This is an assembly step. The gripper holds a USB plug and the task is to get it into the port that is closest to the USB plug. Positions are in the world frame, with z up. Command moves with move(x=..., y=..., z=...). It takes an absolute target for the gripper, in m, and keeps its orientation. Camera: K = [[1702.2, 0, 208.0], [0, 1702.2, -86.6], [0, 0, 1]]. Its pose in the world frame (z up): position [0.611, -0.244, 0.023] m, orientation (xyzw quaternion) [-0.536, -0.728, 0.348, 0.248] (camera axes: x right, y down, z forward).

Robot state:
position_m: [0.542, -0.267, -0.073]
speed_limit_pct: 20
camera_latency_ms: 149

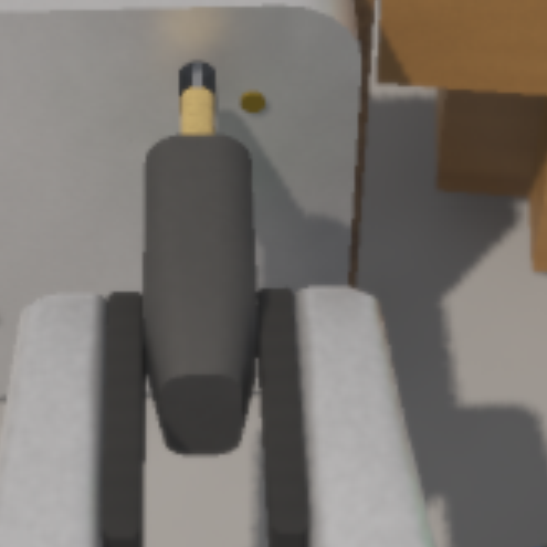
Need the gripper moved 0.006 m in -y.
move(x=0.542, y=-0.273, z=-0.073)
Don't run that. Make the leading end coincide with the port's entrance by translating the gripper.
move(x=0.540, y=-0.268, z=-0.073)
